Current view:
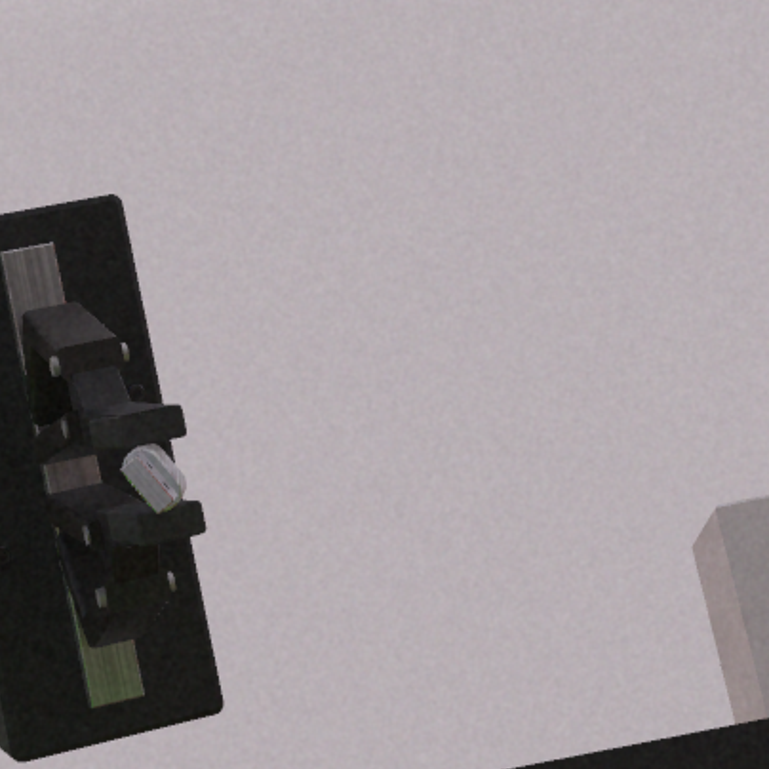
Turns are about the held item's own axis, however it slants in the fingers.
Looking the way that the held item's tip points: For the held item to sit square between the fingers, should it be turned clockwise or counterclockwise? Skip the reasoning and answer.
Counterclockwise
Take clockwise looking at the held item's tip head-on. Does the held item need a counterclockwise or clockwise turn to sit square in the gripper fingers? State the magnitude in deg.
Clockwise, 29 degrees
